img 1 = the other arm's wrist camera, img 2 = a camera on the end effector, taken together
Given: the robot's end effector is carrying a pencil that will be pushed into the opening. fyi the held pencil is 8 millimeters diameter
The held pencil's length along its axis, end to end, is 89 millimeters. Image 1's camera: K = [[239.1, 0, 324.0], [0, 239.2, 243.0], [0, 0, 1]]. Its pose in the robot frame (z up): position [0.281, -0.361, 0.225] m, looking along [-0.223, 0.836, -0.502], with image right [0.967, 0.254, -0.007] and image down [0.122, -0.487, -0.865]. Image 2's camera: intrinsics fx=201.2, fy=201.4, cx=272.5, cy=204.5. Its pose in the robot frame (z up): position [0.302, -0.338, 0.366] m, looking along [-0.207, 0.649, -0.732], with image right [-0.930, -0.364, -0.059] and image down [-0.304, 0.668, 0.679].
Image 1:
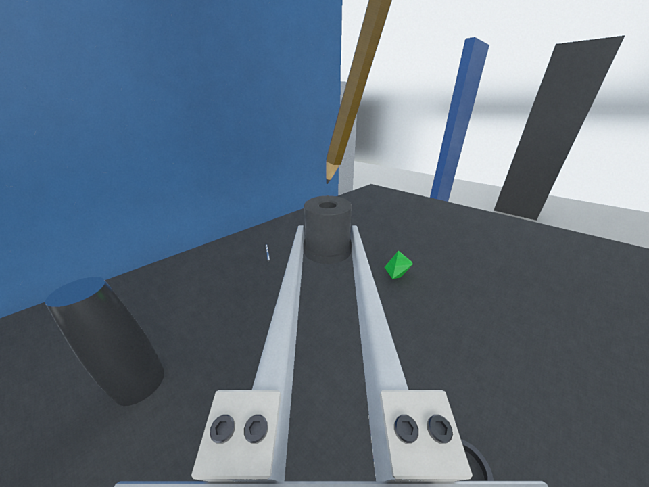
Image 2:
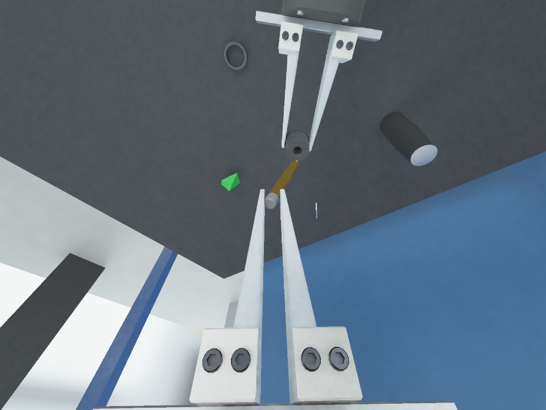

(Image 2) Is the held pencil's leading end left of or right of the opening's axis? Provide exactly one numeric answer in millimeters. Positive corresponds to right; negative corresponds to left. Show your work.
Leading end at [297, 160], opening at [297, 151]
Gap along the axis ≈ 8.2 mm
Pushed straight in, it lands at [296, 156]
Its miss has a component of 1.2 px left
Scale that way ≈ 1.01 px/mm
Offset = 1.2 / 1.01 = 1.2 mm
Answer: -1.2

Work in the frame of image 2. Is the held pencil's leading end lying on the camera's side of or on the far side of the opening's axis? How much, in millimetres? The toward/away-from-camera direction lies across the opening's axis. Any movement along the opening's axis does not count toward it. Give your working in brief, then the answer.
Image 2: leading end at [297, 160], opening at [297, 151]
Image 1: leading end at [327, 183], opening at [327, 204]
Let g be the gap along the axis, d the offset away from image 2's camera, and s the offset to the right in image 2
s ≈ -1.2 mm
In image 2 it looks 8.9 mm out along the axis: 0.43 g + 0.9 d + 0.01 s = 8.9
In image 1 it looks 9.9 mm out along the axis: 0.92 g + 0.38 d - 0.11 s = 9.9
Solving: g = 8.1 mm, d = 6.0 mm
Answer: Far side, 6.0 mm

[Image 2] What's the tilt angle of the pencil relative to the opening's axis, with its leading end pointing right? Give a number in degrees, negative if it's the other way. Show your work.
Leading end at [297, 160]
50 mm back along its center line: [284, 180]
If it were straight, that would be at [298, 190]
The difference has a component of 13.4 px left
At about 1.29 px/mm, that's 13.4 / 1.29 = 10.4 mm
Its tail end leans asin(10.4 / 50) = 12° that way, so its leading end points right
Answer: +12

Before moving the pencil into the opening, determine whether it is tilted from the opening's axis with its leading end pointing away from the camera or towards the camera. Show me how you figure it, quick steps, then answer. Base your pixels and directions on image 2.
Leading end at [297, 160]
50 mm back along its center line: [284, 180]
If it were straight, that would be at [298, 190]
The difference has a component of 10.5 px towards the camera
At about 1.06 px/mm, that's 10.5 / 1.06 = 9.9 mm
Its tail end leans asin(9.9 / 50) = 11° that way, so its leading end points away from the camera
Answer: Away

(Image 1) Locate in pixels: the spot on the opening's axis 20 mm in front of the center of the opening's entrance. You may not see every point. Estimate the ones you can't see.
[328, 162]

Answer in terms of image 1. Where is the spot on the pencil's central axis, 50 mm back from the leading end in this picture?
[362, 59]

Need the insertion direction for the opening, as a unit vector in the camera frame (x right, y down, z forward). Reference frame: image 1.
[0.00, 0.84, 0.54]

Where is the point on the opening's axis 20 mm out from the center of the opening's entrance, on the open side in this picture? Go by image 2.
[298, 160]

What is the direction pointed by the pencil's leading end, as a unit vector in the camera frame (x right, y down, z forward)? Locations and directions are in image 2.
[0.29, -0.48, 0.83]

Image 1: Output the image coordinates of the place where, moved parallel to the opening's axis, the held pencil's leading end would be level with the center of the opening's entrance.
[326, 199]

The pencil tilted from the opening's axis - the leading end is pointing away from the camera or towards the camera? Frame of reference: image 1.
Away

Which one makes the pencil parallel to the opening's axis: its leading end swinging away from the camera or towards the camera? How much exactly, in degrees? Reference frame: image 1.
Towards, 8°

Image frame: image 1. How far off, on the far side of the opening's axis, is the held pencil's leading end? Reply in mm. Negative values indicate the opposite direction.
+6.1
